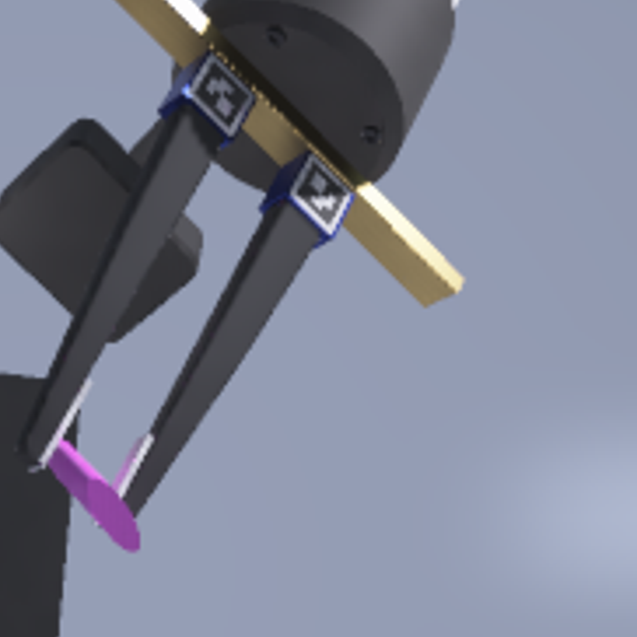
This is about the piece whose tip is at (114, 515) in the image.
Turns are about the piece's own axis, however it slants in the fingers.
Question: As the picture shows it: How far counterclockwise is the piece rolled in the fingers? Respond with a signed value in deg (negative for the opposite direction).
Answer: -16
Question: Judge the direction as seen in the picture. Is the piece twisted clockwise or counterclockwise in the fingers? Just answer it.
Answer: clockwise
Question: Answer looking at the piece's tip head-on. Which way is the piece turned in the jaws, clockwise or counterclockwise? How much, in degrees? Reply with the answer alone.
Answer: clockwise, 16°
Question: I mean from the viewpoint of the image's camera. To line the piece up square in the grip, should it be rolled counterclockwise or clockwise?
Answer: counterclockwise
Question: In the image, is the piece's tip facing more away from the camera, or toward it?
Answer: toward
